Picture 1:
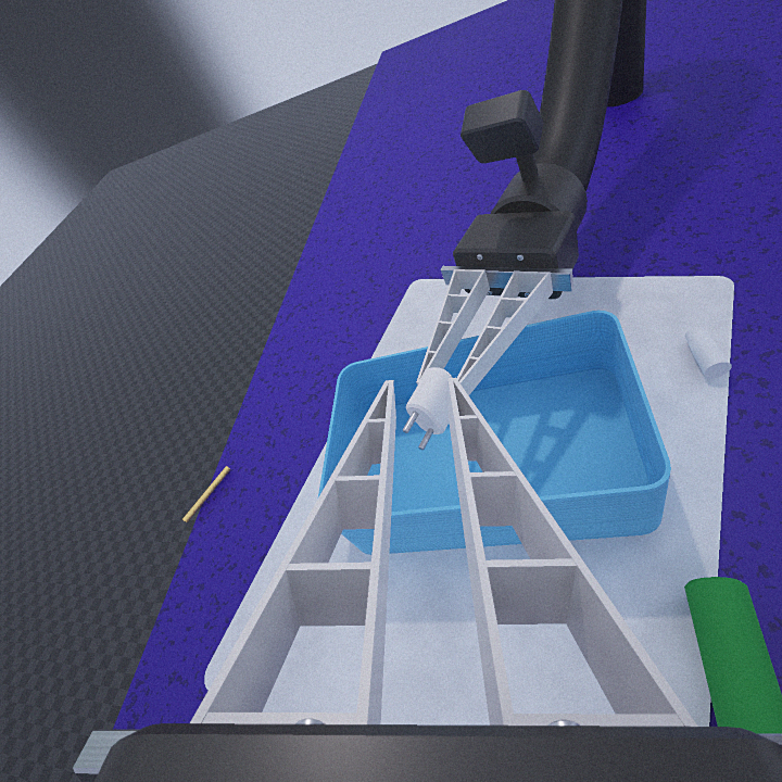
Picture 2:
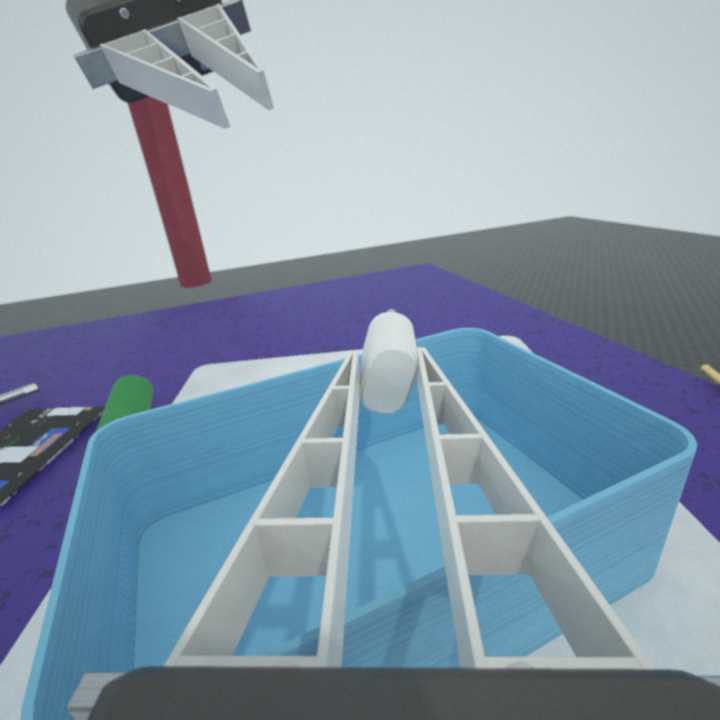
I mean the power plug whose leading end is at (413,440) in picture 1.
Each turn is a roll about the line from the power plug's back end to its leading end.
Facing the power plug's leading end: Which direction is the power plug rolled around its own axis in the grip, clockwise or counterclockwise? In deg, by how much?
Counterclockwise, 17 degrees
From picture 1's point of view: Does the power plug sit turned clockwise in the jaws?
No
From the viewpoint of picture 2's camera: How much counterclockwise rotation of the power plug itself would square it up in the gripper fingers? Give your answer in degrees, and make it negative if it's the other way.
17
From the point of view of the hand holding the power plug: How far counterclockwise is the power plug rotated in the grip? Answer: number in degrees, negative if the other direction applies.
-17
